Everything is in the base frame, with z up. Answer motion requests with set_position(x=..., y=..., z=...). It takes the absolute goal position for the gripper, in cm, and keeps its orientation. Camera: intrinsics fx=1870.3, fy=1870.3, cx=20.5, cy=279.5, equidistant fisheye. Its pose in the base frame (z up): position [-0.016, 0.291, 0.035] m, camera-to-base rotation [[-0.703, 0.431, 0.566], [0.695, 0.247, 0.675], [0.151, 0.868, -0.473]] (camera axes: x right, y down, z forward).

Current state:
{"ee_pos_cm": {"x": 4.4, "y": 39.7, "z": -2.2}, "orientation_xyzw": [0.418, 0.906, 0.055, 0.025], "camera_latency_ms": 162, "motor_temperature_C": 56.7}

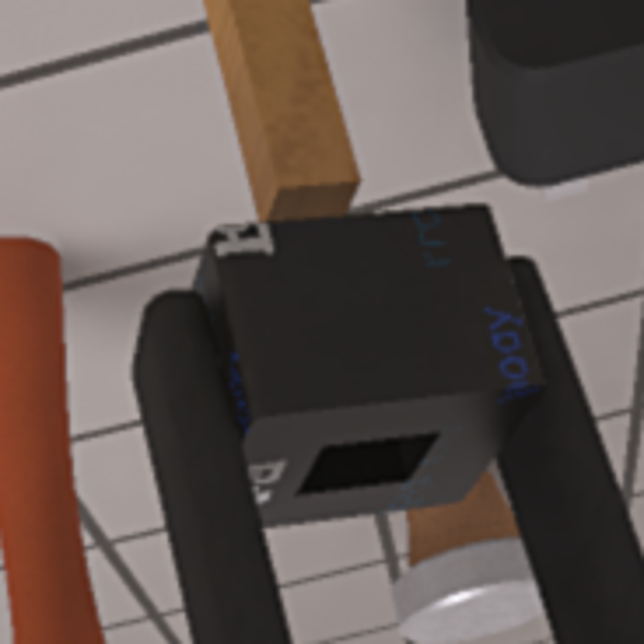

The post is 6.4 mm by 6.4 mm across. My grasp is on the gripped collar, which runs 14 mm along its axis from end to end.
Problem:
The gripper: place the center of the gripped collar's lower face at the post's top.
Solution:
set_position(x=4.3, y=39.7, z=-2.8)

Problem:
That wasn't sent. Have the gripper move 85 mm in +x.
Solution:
set_position(x=12.9, y=39.7, z=-2.2)
